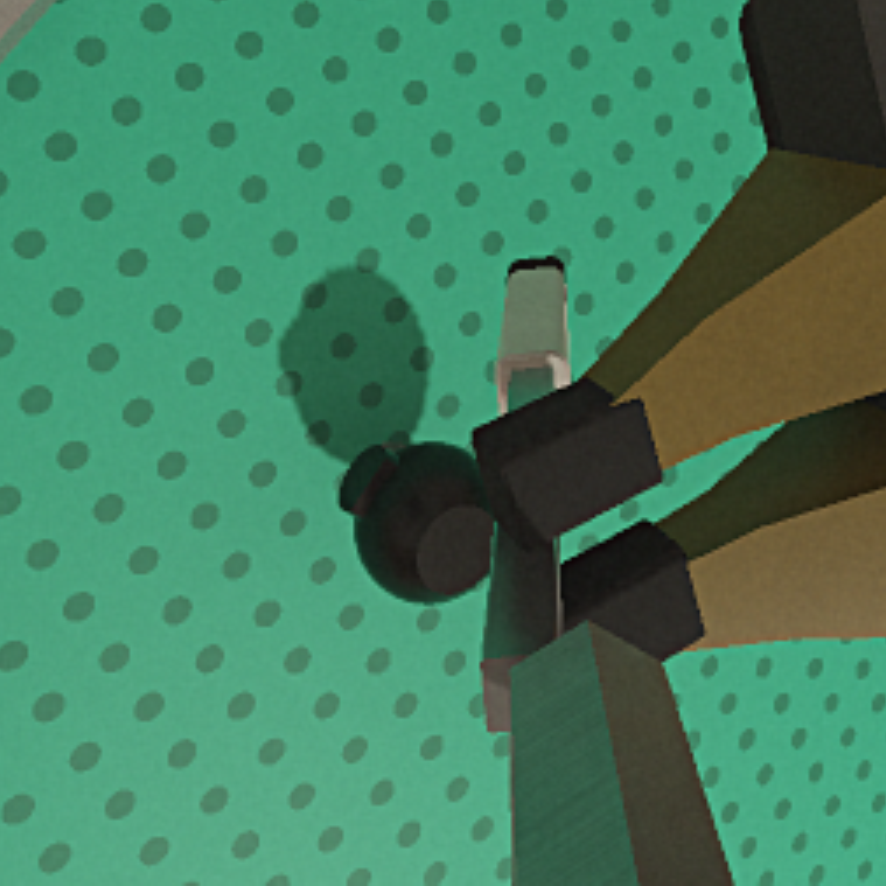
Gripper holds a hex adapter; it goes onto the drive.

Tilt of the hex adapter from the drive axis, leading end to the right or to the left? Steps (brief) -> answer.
Leading end at (586, 710)
10 mm back along its center line: (597, 779)
If it were straight, that would be at (591, 800)
The difference has a component of 6.8 px to the right
At about 14.03 px/mm, that's 6.8 / 14.03 = 0.5 mm
Its tail end leans asin(0.5 / 10) = 3° that way, so its leading end points to the left
So: Left
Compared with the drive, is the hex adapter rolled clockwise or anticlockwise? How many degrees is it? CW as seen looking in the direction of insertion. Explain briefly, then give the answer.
Across its leading end, its midline runs from (514, 756) to (658, 664)
Matched to the drive, that would run from (503, 722) to (668, 698)
So it's rolled about 24° anticlockwise
So: Anticlockwise, 24°
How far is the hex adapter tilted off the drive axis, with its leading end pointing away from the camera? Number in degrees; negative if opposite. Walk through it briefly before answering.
If it were straight, the hex adapter would be seen about 34° from end-on
It's seen about 26° from end-on
Its tail end leans 34 - 26 = 8° nearer to the camera, so its leading end points further from the camera
So: +8
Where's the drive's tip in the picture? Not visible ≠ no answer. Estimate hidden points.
(521, 692)
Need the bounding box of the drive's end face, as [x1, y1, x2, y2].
[479, 651, 563, 733]
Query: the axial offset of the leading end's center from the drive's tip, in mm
2.5 mm
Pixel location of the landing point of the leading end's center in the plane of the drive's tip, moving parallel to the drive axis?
(585, 690)
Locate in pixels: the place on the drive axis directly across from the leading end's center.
(521, 712)
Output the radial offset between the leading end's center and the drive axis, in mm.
5.2 mm
